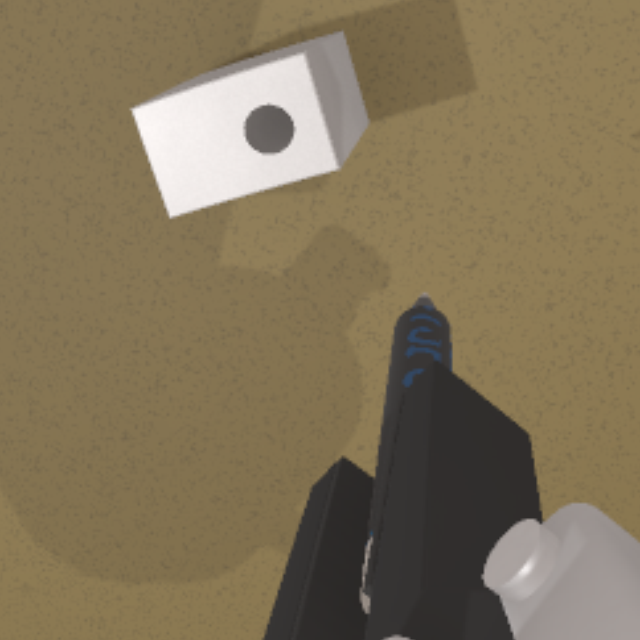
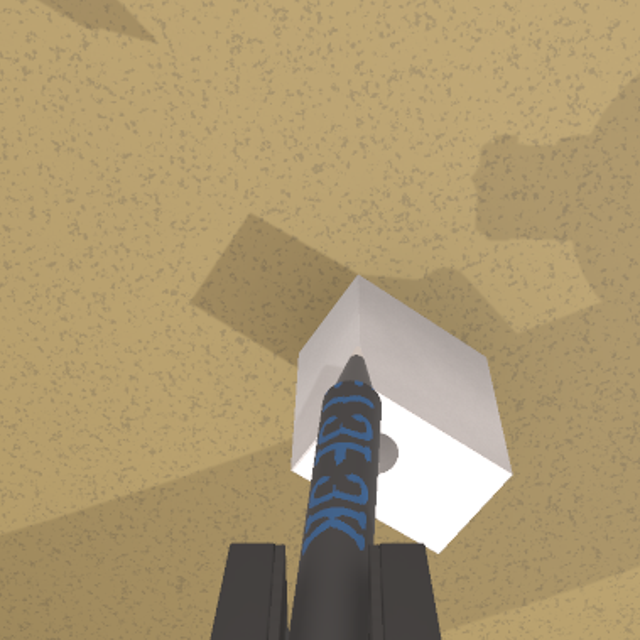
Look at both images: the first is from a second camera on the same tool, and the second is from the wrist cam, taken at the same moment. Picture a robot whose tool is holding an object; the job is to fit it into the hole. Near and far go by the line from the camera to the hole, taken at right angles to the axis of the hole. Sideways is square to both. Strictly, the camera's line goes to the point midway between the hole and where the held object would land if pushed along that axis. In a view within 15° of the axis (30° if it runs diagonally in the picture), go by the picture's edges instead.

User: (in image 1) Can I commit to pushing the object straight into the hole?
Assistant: No. Tilt the object's rear end 3° further from the camera, pivoting on its leading end. Move the object 43.2 mm to the left and 5.1 mm nearer to the camera. Then slide it straight in.
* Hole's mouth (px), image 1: (269, 129)
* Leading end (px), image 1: (424, 294)
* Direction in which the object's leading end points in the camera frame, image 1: [-0.04, -0.49, 0.87]
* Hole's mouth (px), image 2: (373, 453)
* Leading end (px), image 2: (357, 348)
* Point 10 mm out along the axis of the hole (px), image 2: (374, 479)
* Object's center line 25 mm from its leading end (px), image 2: (350, 423)
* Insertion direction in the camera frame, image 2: [0.00, -0.56, 0.83]
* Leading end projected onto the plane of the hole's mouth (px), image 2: (356, 268)
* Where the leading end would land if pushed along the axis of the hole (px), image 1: (433, 238)
